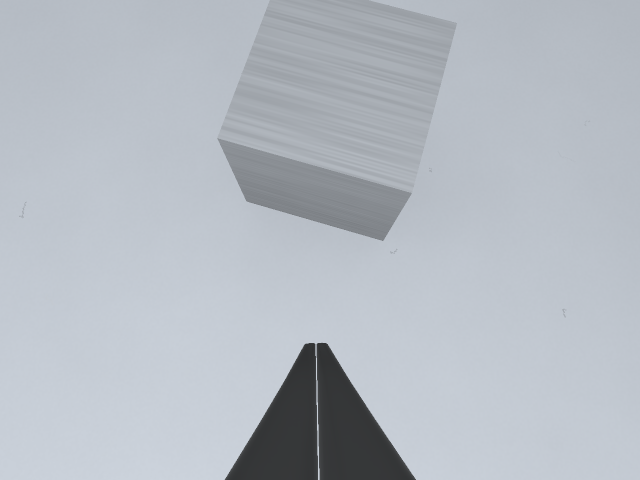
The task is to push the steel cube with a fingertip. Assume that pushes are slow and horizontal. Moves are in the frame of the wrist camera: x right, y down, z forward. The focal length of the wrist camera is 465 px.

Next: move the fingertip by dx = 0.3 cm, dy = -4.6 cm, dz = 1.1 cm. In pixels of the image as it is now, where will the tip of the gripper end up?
[330, 144]

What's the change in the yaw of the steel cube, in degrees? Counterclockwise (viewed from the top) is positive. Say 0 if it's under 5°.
0
